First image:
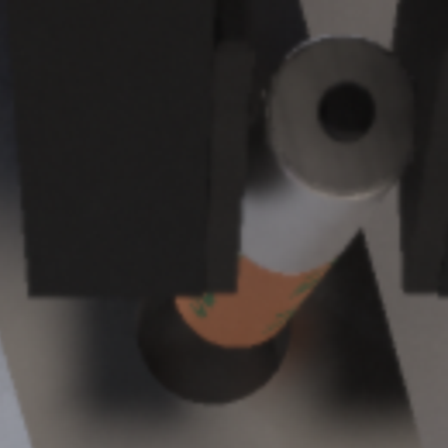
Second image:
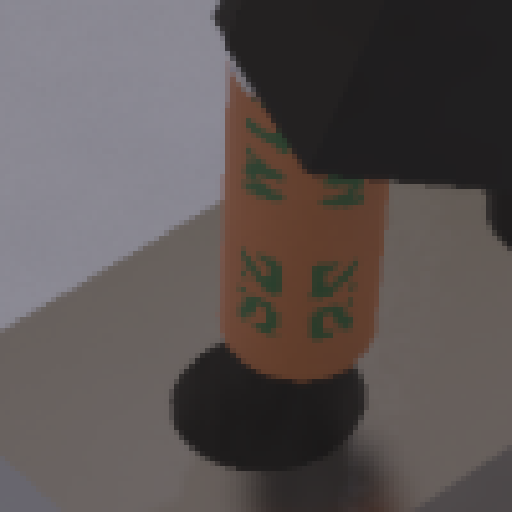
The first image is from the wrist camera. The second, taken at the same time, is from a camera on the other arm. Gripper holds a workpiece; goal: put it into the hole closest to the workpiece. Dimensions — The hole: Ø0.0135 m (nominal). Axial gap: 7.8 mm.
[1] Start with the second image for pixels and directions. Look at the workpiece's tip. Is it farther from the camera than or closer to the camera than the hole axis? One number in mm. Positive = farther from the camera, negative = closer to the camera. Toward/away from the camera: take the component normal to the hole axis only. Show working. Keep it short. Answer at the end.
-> Lower end at (297,324), hole at (268,400)
Gap along the axis ≈ 7.8 mm
Pushed straight in, it lands at (306,404)
Its miss has a component of 7.8 px closer to the camera
Scale that way ≈ 10.45 px/mm
Offset = 7.8 / 10.45 = 0.7 mm
Answer: -0.7
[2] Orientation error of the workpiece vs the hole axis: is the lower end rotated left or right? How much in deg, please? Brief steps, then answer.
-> Lower end at (297,324)
10 mm back along its center line: (304,222)
If it were straight, that would be at (285,214)
The difference has a component of 17.2 px right
At about 15.53 px/mm, that's 17.2 / 15.53 = 1.1 mm
Its tail end leans asin(1.1 / 10) = 6° that way, so its lower end points left
Answer: left, 6 deg
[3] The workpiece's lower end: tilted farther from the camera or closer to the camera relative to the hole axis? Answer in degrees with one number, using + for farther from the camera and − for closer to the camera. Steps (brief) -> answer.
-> Lower end at (297,324)
10 mm back along its center line: (304,222)
If it were straight, that would be at (285,214)
The difference has a component of 9.2 px closer to the camera
At about 10.59 px/mm, that's 9.2 / 10.59 = 0.9 mm
Its tail end leans asin(0.9 / 10) = 5° that way, so its lower end points farther from the camera
Answer: 5
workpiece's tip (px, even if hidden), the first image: (234,284)
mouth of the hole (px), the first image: (213,325)
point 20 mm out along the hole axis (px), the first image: (222,286)
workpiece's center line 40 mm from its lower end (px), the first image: (331,134)
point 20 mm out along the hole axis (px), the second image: (242,184)
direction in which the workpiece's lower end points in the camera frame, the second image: [-0.13, 0.58, 0.80]
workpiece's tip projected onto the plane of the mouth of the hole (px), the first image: (231,299)
